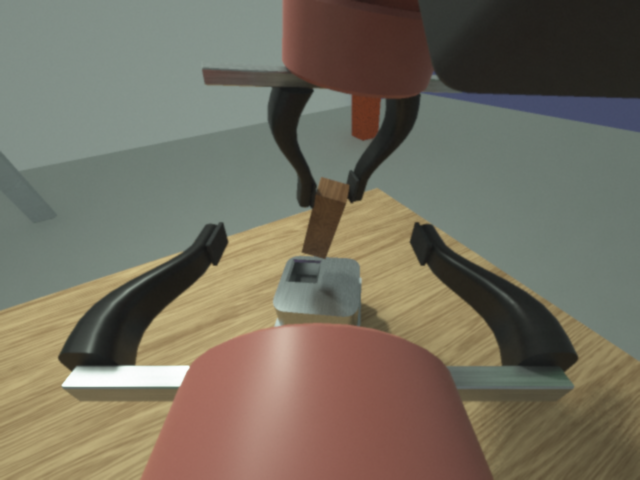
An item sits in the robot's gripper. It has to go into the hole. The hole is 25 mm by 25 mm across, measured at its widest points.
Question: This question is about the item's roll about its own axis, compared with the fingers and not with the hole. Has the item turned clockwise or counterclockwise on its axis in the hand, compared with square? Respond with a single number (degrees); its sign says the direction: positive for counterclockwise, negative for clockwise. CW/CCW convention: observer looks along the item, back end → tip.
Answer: -29
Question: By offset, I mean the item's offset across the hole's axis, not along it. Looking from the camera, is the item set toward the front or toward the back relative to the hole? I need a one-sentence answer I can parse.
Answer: It is set toward the front.
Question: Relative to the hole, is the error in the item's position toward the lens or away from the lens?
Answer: Toward the lens
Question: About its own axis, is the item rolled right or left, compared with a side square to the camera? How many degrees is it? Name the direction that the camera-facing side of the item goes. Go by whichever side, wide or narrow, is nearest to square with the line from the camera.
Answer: right, 2°
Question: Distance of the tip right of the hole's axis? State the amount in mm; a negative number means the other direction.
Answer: 12.8
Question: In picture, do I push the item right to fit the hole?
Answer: No
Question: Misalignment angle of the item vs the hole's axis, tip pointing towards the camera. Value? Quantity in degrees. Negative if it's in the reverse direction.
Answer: -12
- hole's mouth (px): (304, 270)
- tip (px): (315, 246)
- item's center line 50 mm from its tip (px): (329, 201)
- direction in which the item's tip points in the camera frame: [-0.20, 0.64, 0.74]
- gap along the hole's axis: 31.7 mm
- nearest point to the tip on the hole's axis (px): (300, 245)
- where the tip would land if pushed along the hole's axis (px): (318, 272)
